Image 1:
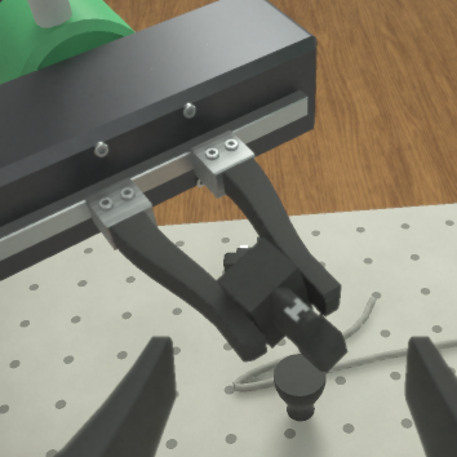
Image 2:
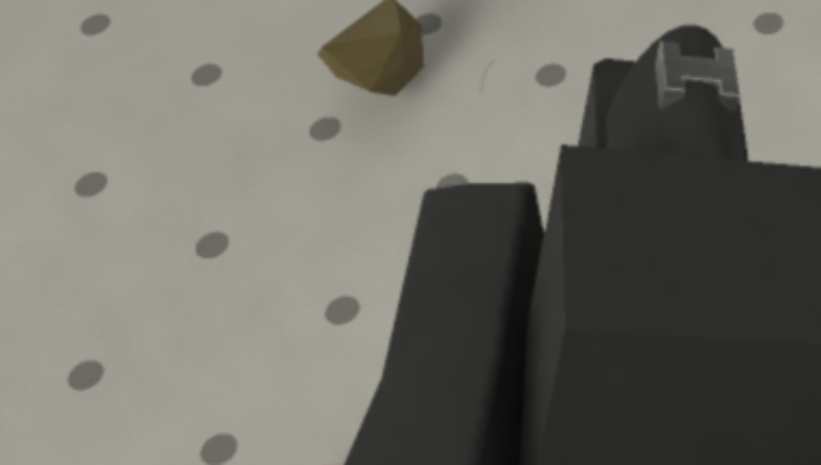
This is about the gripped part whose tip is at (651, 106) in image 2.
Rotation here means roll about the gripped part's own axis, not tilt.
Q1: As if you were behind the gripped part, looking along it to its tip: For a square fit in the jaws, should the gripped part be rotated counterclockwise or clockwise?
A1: counterclockwise
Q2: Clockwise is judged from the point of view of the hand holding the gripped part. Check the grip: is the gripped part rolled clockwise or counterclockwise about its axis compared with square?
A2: clockwise
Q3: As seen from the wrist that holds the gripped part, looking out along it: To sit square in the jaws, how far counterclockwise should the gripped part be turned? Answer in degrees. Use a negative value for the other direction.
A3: +15
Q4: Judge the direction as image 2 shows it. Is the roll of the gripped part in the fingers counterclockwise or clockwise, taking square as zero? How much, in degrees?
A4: clockwise, 15°
